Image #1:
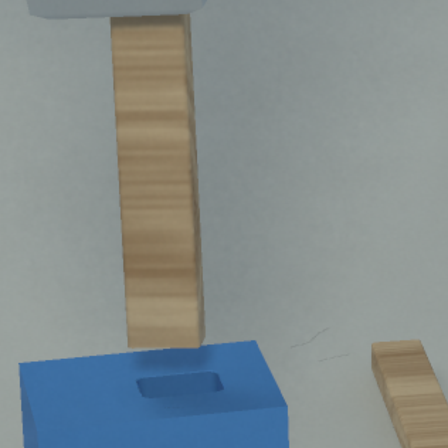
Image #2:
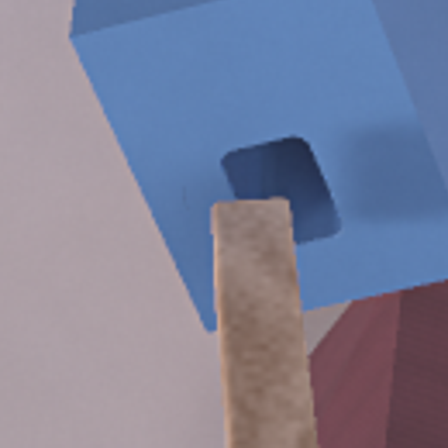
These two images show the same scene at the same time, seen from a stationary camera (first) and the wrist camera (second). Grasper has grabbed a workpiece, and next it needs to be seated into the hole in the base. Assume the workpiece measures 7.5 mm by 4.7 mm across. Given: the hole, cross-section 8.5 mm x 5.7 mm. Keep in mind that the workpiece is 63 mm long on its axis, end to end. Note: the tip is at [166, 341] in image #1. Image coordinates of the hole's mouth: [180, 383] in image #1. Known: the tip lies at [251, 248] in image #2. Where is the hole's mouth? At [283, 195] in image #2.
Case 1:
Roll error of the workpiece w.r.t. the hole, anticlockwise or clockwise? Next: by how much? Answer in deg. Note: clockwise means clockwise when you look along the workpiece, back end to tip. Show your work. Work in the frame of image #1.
Across its tip, its midline runs from [131, 341] to [203, 341]
Matched to the hole, that would run from [130, 344] to [203, 338]
So it's rolled about 18° clockwise
So: 18 degrees clockwise
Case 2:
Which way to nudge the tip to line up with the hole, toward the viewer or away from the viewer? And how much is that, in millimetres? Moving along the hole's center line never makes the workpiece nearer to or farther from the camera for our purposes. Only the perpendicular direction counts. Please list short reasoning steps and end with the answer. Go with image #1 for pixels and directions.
Image #1: tip at [166, 341], hole at [180, 383]
Image #2: tip at [251, 248], hole at [283, 195]
Let g be the gap along the axis, d the offset away from image #1's camera, and s the offset to the right in image #1
s ≈ -1.2 mm
In image #1 it looks 4.4 mm out along the axis: 0.92 g + 0.38 d = 4.4
In image #2 it looks -1.9 mm across the axis (right is positive): 0.98 d + 0.2 s = -1.9
Solving: g = 5.5 mm, d = -1.7 mm
So: 1.7 mm away
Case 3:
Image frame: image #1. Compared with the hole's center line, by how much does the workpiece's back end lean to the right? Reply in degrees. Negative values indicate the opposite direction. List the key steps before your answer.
Tip at [166, 341]
30 mm back along its center line: [152, 53]
If it were straight, that would be at [154, 59]
The difference has a component of 2.4 px to the left
At about 10.08 px/mm, that's 2.4 / 10.08 = 0.2 mm
Its back end leans asin(0.2 / 30) = 0° that way
So: 0
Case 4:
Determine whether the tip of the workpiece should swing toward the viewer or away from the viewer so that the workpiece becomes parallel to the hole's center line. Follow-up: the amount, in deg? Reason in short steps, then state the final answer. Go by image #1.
Tip at [166, 341]
30 mm back along its center line: [152, 53]
If it were straight, that would be at [154, 59]
The difference has a component of 7.7 px away from the viewer
At about 2.77 px/mm, that's 7.7 / 2.77 = 2.8 mm
Its back end leans asin(2.8 / 30) = 5° that way, so its tip points toward the viewer
So: 5 degrees away
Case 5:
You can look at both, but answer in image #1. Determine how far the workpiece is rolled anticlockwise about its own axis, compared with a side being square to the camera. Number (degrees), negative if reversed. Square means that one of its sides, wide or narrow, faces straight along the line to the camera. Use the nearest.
-11
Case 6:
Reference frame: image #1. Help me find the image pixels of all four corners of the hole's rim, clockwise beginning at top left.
[135, 377], [216, 369], [225, 390], [143, 398]
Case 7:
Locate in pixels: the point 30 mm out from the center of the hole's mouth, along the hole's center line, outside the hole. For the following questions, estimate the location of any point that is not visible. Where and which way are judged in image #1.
[168, 106]
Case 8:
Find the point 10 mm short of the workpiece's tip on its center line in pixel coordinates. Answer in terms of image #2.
[263, 374]
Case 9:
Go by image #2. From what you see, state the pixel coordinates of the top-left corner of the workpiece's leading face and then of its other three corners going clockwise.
[211, 201], [289, 198], [290, 293], [214, 296]
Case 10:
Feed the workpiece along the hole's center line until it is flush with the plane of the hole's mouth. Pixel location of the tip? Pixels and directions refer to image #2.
[253, 184]
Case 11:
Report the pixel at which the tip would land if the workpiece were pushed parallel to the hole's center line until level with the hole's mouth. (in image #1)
[169, 390]
